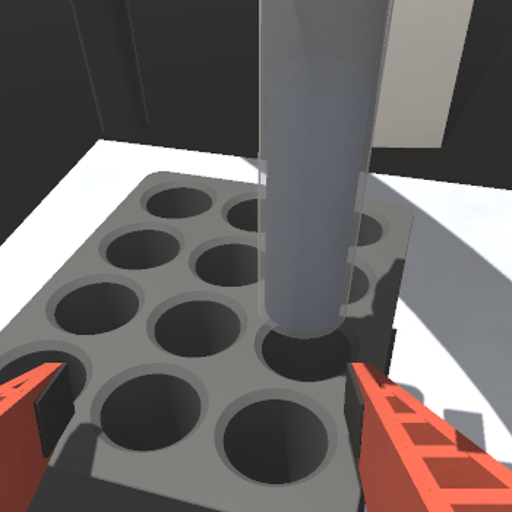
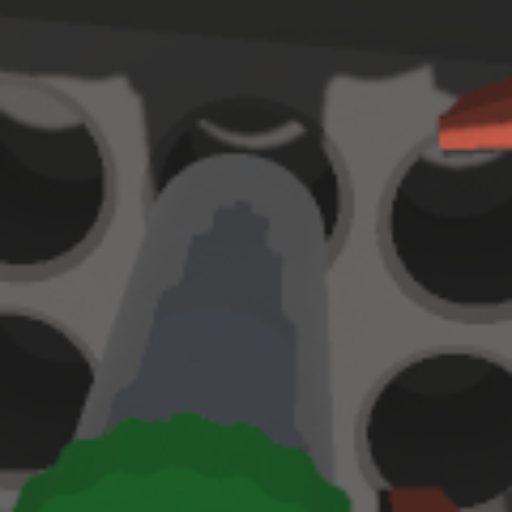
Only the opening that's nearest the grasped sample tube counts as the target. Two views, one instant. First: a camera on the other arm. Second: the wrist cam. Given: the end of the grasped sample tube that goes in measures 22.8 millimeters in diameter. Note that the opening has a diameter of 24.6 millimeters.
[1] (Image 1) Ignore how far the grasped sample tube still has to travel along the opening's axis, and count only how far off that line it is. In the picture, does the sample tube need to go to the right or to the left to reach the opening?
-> It needs to go to the right.

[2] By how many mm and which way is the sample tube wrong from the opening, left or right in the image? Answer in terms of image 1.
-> 1.9 mm left

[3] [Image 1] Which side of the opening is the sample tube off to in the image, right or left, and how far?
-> Left, 1.9 mm

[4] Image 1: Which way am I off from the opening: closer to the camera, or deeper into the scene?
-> Deeper into the scene.

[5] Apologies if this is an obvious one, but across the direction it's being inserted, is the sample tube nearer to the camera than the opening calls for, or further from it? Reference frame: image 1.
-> further

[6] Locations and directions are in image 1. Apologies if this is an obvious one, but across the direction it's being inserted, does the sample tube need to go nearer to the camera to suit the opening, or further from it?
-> nearer
